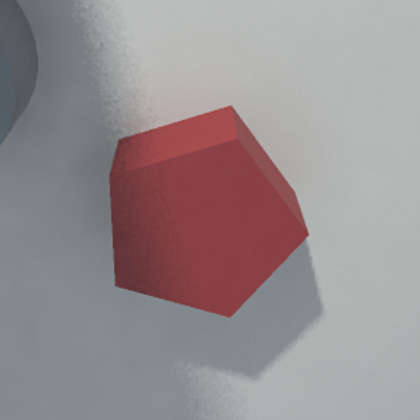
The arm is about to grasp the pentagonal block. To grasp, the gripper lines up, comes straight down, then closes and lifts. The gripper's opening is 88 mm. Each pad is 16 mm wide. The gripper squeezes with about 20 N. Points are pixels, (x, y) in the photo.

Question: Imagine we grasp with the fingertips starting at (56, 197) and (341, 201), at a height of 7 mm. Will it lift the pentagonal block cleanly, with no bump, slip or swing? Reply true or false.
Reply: true
